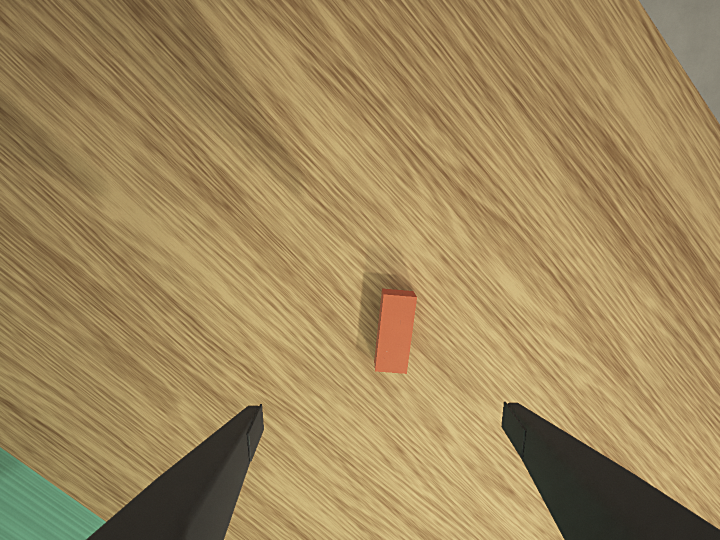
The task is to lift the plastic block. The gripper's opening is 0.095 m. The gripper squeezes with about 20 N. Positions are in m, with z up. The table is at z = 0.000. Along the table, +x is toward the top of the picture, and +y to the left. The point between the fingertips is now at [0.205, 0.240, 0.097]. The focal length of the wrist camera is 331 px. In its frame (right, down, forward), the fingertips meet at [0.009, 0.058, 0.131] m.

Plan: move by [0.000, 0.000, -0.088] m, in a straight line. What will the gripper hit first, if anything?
Nothing

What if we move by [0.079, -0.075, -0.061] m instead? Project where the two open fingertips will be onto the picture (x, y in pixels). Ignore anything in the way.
[429, 207] and [608, 206]

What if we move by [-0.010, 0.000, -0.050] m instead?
[290, 372] and [462, 371]
